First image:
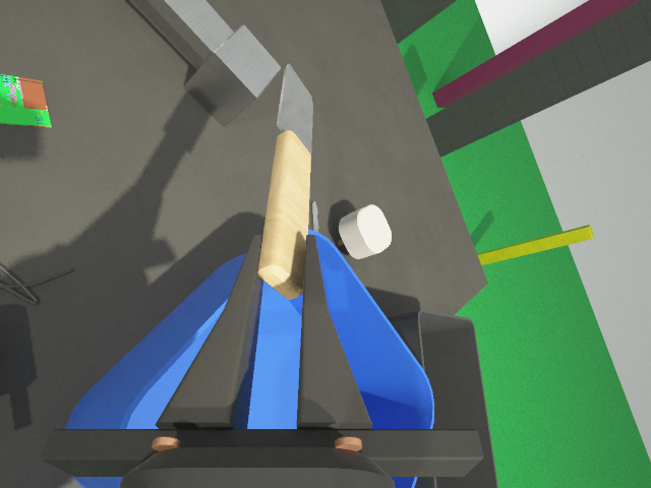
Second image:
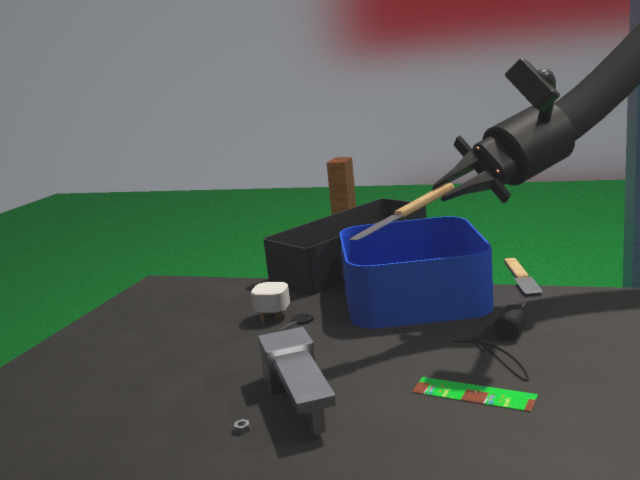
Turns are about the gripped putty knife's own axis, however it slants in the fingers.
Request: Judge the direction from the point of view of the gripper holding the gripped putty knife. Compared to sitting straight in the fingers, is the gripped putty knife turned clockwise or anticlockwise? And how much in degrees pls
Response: anticlockwise, 31°
